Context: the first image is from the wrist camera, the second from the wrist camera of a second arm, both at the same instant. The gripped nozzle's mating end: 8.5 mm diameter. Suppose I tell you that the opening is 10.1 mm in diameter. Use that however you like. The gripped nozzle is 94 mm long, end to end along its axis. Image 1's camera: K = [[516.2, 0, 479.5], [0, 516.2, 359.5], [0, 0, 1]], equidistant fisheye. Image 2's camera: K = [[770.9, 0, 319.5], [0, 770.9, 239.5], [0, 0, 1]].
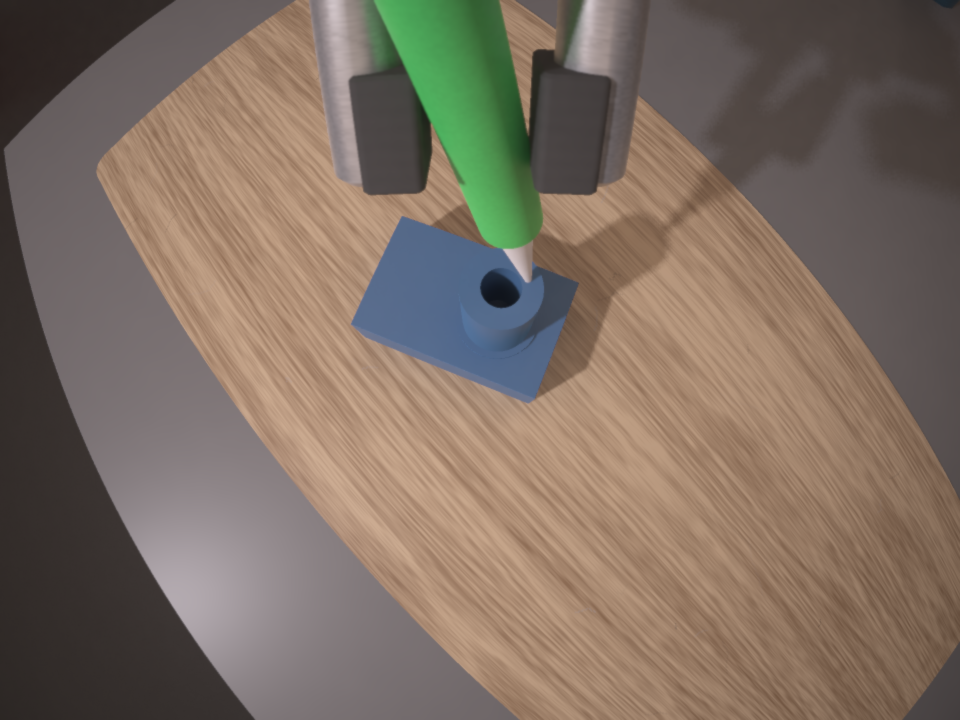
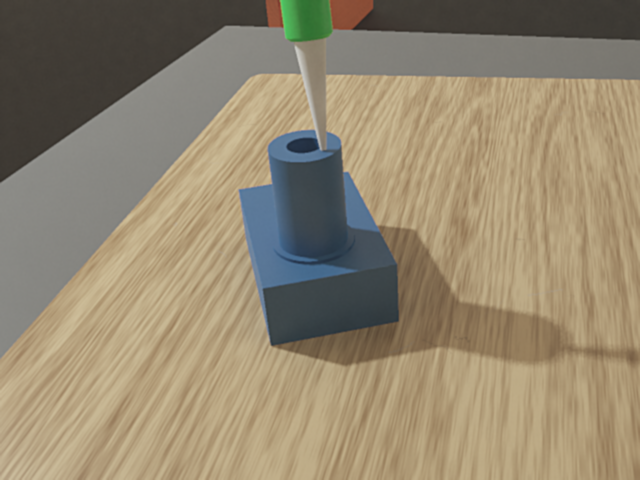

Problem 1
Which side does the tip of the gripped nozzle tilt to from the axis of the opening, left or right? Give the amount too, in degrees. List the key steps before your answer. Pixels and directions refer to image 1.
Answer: Tip at [528, 279]
50 mm back along its center line: [492, 160]
If it were straight, that would be at [557, 179]
The difference has a component of 68.1 px left
At about 6.63 px/mm, that's 68.1 / 6.63 = 10.3 mm
Its rear end leans asin(10.3 / 50) = 12° that way, so its tip points right
Final answer: 12 degrees right

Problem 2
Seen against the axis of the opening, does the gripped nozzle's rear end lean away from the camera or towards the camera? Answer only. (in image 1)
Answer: Away

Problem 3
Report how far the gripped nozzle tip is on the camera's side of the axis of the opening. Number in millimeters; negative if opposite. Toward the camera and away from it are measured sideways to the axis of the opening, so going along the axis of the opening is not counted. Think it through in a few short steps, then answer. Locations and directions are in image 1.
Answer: Image 1: tip at [528, 279], opening at [501, 287]
Image 2: tip at [323, 149], opening at [304, 145]
Let g be the gap along the axis, d the offset away from image 1's camera, and s the offset to the right in image 1
s ≈ 5.8 mm
In image 1 it looks 3.0 mm out along the axis: 0.29 g + 0.95 d - 0.08 s = 3.0
In image 2 it looks -1.6 mm out along the axis: 0.91 g + 0.13 d - 0.4 s = -1.6
Solving: g = 0.3 mm, d = 3.6 mm
Final answer: -3.6

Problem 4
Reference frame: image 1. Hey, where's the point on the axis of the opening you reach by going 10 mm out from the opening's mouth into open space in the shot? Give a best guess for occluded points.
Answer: [503, 274]

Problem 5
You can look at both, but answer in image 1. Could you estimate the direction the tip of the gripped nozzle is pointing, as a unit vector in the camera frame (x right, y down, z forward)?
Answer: [0.19, 0.22, 0.96]

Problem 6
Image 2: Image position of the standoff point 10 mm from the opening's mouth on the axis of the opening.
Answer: [301, 111]

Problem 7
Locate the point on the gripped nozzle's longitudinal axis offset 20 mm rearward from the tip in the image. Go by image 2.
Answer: [314, 75]

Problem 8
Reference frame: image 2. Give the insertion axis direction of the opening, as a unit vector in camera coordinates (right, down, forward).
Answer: [0.08, 0.84, 0.53]

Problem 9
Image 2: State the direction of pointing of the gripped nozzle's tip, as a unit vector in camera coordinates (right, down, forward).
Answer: [0.12, 0.93, 0.35]

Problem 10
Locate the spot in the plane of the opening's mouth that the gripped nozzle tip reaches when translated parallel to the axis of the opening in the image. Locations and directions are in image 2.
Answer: [323, 150]

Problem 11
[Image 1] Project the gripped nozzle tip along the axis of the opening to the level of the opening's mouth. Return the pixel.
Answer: [528, 279]

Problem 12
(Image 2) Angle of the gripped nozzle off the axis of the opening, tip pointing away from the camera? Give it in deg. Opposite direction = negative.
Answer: -12

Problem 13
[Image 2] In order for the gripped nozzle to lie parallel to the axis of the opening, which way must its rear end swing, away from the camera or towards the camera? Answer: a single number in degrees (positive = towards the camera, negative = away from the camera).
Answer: 12
